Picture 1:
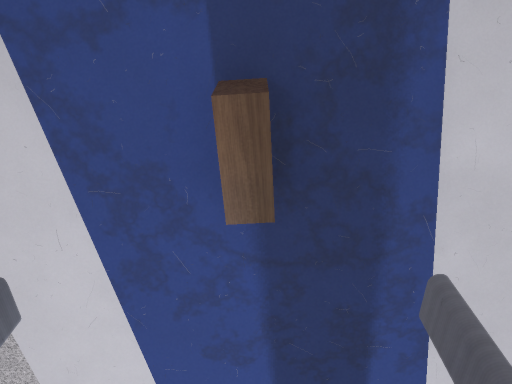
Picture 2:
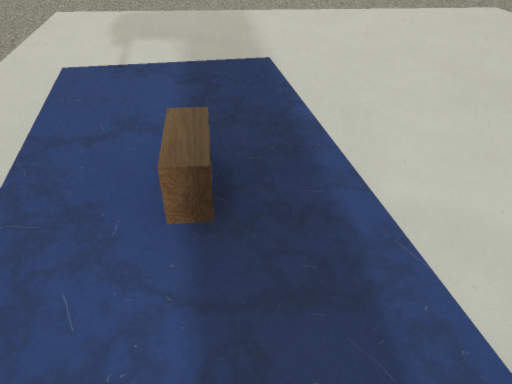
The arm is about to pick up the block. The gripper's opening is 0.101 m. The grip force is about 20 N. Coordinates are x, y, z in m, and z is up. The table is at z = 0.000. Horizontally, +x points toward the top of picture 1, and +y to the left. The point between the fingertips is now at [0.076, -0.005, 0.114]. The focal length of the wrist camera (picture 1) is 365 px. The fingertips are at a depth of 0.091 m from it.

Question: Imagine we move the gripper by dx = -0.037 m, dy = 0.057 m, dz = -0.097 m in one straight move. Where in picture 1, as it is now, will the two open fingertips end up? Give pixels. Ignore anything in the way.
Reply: [38, 221] and [227, 219]

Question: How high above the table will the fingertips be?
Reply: 0.017 m

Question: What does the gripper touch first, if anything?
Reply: The block

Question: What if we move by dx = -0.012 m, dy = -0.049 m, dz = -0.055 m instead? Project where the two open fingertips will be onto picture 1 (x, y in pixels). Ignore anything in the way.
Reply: [229, 223] and [482, 222]

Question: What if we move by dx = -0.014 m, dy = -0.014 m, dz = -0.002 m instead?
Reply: [89, 329] and [459, 327]

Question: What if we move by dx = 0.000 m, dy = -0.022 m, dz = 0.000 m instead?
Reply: [105, 297] and [510, 295]
